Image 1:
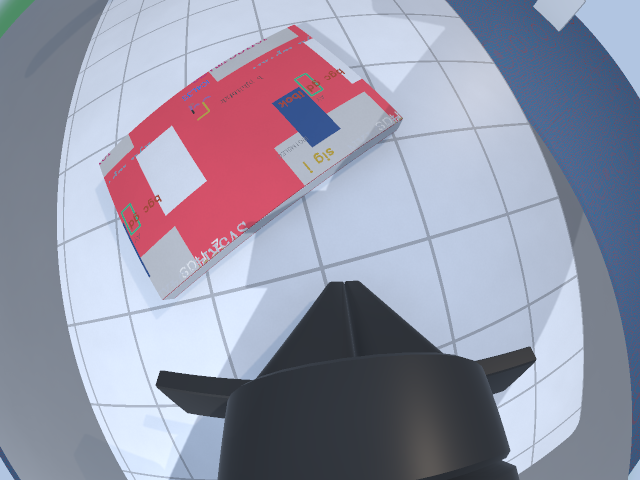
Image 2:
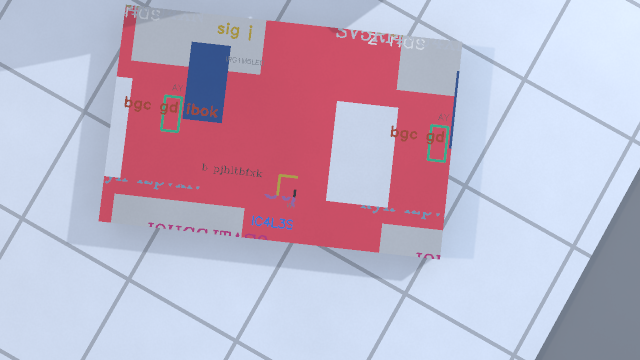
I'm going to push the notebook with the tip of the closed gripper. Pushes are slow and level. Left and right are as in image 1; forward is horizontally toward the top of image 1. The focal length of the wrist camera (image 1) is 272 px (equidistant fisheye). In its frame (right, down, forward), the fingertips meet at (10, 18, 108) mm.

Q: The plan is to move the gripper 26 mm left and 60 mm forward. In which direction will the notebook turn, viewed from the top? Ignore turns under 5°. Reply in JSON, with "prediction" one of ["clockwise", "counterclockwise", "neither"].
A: {"prediction": "counterclockwise"}

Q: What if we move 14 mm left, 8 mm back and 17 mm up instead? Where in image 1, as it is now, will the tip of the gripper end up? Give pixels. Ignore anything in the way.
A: (308, 310)
